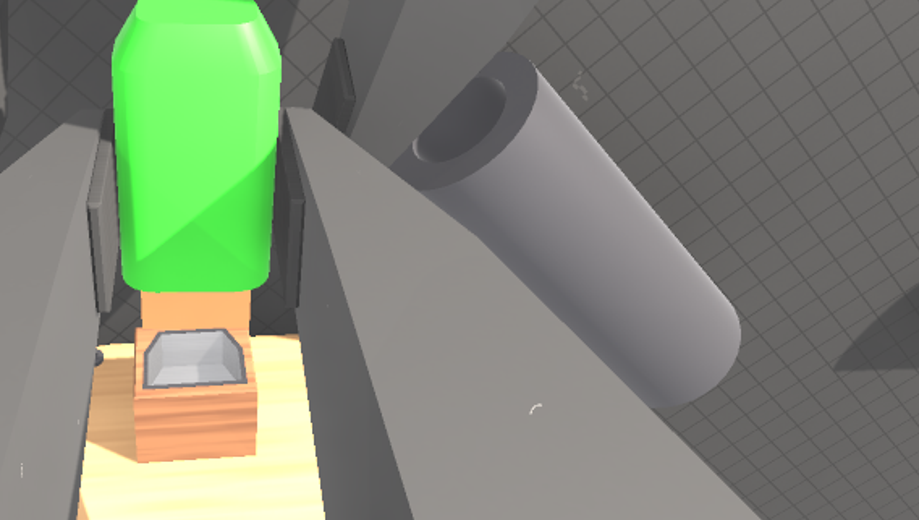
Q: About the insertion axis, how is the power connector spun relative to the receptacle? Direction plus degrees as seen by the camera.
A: CW 2°
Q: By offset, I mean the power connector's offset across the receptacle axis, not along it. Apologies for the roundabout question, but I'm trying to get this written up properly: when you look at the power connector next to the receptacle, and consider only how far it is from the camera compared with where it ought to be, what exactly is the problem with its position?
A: It's too close to the camera
